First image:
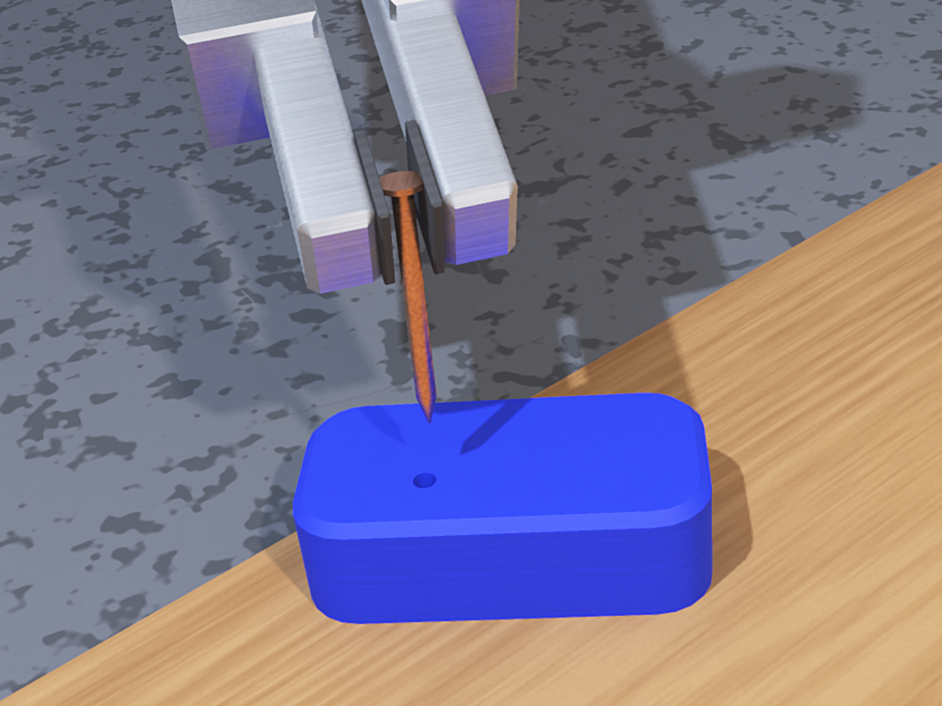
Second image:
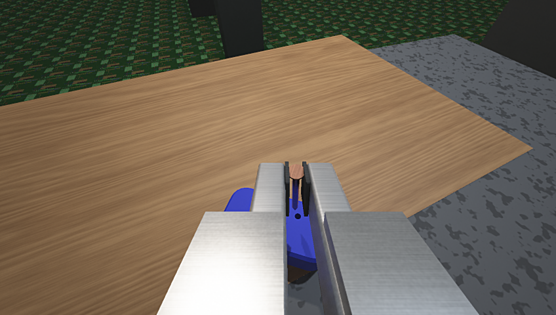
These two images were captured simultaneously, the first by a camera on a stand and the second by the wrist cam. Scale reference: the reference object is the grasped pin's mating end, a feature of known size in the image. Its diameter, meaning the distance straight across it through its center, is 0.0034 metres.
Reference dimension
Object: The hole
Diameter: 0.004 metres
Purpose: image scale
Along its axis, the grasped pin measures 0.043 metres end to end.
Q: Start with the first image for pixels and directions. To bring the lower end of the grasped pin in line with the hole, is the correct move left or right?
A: Left
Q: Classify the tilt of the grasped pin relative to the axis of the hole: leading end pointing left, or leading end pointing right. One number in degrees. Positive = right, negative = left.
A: -1
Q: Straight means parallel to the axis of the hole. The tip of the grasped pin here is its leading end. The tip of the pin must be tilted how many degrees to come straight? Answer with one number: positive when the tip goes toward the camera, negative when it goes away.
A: -5°
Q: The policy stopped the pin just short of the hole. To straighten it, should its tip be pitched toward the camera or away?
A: Its tip should be pitched away from the camera.
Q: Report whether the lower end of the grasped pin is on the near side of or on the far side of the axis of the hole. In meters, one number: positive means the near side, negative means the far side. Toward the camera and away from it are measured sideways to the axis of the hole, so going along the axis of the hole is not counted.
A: -0.001
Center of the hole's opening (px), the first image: (424,480)
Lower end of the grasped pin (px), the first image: (429,422)
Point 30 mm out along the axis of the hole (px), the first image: (402,332)
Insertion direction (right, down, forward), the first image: [0.10, 0.82, 0.56]
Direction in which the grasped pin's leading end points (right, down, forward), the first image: [0.09, 0.87, 0.49]
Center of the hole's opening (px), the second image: (297,216)
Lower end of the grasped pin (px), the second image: (294,209)
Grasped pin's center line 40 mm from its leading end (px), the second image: (296,175)
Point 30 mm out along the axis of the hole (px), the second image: (300,191)
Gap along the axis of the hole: 0.011 m
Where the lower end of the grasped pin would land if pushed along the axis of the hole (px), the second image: (294,217)
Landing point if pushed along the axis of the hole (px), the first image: (436,473)
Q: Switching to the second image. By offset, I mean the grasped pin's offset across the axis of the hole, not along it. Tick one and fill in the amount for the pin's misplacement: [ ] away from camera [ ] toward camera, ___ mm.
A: Toward camera, 1 mm
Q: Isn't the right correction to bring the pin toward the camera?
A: No
